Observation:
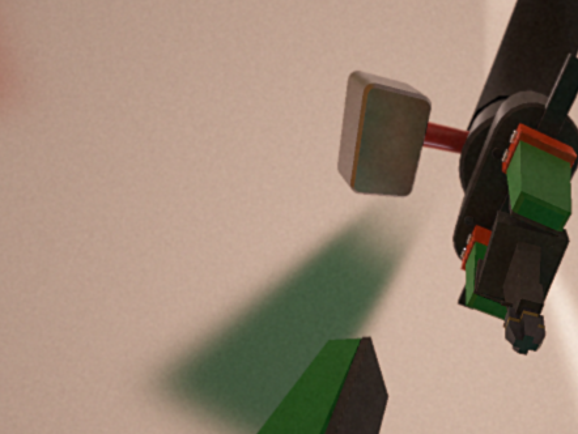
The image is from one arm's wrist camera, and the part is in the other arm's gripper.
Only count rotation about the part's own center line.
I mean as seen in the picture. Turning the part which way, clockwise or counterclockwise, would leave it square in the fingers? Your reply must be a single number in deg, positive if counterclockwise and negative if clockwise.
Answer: -7.8

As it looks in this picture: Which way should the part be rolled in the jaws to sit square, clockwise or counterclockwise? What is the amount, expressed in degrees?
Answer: clockwise, 7.8°

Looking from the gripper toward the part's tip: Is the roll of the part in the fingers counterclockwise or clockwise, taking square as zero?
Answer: clockwise

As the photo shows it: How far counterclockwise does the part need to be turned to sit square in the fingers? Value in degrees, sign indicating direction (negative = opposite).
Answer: -7.8
